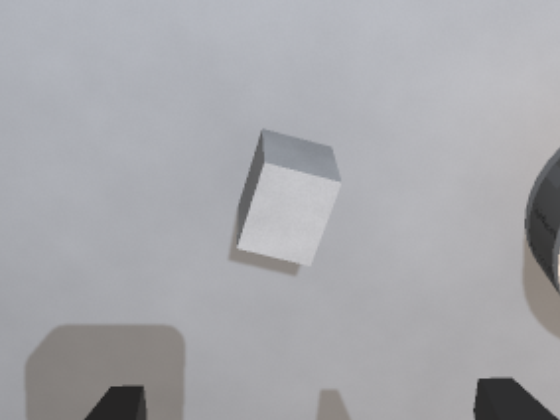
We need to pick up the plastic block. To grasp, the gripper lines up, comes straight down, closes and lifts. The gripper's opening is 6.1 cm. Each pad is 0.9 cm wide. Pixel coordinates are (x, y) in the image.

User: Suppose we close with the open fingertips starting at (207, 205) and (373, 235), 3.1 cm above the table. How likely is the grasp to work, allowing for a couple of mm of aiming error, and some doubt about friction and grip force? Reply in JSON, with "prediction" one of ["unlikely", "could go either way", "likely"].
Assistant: {"prediction": "could go either way"}
